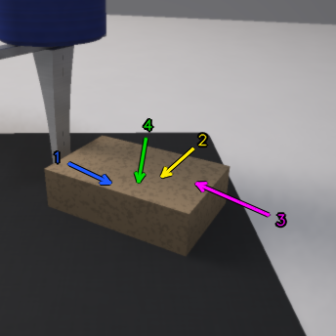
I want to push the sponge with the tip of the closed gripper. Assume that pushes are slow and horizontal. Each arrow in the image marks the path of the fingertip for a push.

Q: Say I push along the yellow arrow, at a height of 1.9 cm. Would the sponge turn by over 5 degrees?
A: Yes
